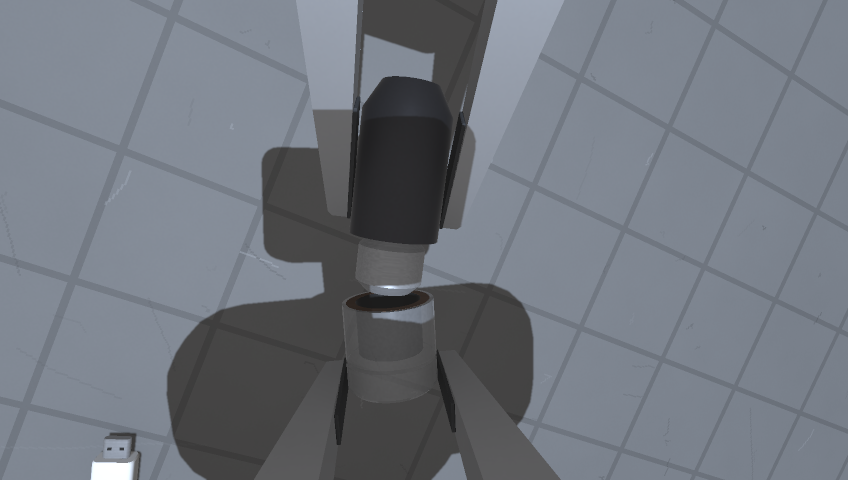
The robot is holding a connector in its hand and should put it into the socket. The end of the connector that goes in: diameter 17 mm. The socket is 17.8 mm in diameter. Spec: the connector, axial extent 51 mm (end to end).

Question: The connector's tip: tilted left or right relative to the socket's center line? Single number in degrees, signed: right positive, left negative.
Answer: -10
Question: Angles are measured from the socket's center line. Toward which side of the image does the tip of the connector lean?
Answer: Left
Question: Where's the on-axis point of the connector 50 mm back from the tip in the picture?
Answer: (410, 90)
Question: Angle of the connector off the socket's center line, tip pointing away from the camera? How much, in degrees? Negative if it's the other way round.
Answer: 2
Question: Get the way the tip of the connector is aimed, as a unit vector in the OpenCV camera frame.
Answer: [-0.13, 0.98, 0.14]
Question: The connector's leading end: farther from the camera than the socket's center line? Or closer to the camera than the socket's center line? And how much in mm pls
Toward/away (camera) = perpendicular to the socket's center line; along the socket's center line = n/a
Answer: closer, 5.6 mm
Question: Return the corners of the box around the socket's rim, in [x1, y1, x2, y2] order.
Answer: [355, 291, 420, 308]
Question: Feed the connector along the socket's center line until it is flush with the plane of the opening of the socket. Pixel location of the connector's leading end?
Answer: (388, 304)
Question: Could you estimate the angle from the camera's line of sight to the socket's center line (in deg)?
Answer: 76°
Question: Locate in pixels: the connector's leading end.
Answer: (387, 289)
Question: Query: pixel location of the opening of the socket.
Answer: (388, 299)
